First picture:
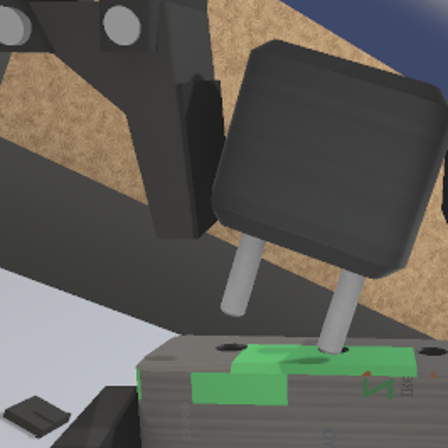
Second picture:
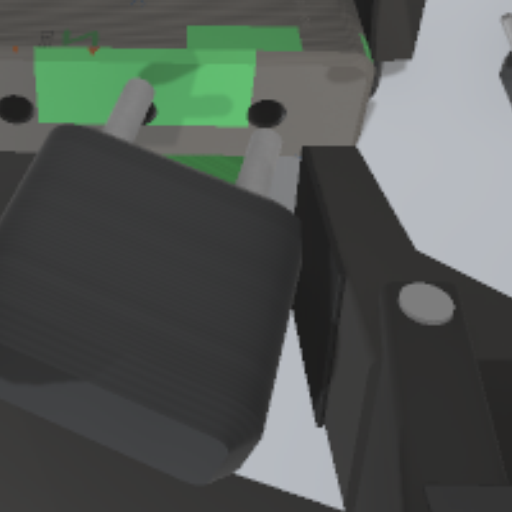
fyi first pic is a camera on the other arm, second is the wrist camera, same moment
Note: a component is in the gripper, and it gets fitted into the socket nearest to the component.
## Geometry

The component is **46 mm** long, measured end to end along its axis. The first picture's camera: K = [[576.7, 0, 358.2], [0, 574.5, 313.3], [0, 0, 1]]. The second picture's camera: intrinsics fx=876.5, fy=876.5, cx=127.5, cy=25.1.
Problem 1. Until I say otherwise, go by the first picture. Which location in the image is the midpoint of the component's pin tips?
[279, 331]

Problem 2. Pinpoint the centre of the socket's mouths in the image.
[282, 348]

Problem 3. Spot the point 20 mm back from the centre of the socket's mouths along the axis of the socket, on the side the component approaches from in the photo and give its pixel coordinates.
[280, 240]

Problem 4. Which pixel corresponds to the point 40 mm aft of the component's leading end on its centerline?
[349, 107]

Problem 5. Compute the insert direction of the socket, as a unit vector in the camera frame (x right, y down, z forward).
[-0.01, 0.98, 0.20]

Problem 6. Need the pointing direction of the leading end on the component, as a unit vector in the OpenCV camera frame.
[-0.31, 0.93, 0.18]

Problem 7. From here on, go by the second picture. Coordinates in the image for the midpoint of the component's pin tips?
[203, 112]

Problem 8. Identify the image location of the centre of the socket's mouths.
[201, 113]

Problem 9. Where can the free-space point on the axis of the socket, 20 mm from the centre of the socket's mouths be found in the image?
[209, 219]

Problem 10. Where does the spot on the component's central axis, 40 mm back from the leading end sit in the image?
[106, 361]

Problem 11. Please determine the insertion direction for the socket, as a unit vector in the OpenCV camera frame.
[0.02, -0.61, 0.79]

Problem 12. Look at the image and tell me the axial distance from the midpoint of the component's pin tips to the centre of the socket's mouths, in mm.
4.1 mm

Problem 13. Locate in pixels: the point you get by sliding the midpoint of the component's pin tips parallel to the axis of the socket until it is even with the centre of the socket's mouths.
[202, 92]

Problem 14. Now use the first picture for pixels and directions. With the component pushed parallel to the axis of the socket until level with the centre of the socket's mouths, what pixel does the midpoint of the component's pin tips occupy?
[279, 354]

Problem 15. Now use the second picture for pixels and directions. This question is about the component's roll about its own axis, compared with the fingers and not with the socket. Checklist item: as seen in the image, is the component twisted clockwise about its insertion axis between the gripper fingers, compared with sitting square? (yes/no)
Yes

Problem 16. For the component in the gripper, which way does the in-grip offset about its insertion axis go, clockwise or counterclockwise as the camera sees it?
clockwise

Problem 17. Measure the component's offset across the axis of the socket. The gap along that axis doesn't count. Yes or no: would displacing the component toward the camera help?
No

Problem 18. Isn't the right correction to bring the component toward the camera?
No

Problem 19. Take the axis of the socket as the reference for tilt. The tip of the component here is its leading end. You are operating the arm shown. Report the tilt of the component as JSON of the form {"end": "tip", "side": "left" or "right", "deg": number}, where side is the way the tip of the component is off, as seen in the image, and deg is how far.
{"end": "tip", "side": "right", "deg": 18}

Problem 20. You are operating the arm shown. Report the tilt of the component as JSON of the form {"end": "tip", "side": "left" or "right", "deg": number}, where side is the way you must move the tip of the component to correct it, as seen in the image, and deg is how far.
{"end": "tip", "side": "left", "deg": 18}

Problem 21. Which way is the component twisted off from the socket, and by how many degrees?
Clockwise, 12°

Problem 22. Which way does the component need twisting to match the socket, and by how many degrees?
Counterclockwise, 12°
